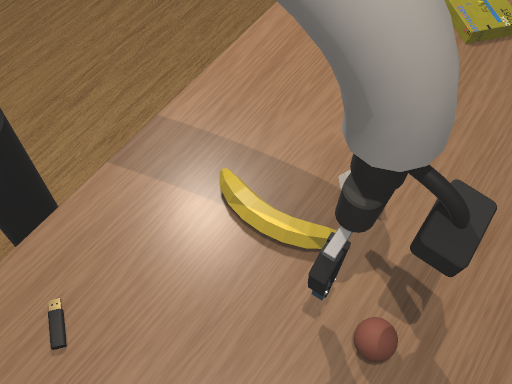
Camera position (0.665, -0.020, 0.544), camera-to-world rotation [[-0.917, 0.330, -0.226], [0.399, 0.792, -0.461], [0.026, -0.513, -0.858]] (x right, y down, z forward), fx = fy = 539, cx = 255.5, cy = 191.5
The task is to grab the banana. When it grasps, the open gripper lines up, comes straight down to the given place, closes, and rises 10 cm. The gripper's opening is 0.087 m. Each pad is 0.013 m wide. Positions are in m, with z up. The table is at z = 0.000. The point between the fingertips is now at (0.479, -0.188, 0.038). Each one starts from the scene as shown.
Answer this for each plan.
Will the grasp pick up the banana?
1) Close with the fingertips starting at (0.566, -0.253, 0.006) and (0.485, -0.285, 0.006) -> Yes
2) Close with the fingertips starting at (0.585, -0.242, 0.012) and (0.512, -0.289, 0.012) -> Yes
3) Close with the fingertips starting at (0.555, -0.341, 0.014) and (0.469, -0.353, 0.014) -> No
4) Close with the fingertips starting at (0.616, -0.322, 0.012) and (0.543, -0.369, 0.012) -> No
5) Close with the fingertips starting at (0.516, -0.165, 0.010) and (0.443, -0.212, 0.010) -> No
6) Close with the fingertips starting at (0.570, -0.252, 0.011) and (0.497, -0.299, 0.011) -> Yes
